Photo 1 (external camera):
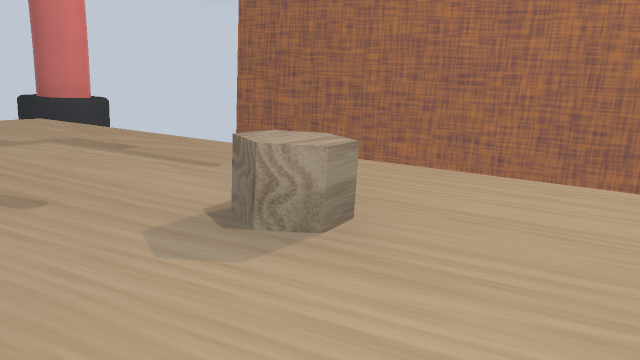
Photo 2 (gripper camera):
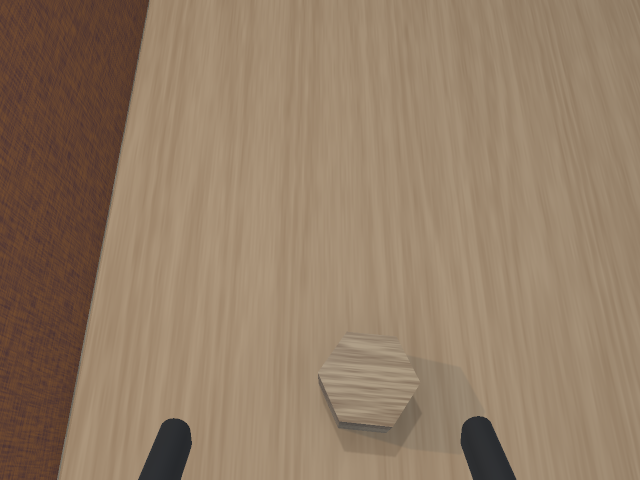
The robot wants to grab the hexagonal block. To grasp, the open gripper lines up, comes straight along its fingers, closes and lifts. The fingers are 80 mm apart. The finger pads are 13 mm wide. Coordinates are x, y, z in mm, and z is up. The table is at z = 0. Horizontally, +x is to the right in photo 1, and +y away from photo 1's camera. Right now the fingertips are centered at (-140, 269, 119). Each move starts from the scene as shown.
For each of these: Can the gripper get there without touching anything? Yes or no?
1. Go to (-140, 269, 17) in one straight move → Yes
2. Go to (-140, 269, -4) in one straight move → No
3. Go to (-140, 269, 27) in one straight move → Yes
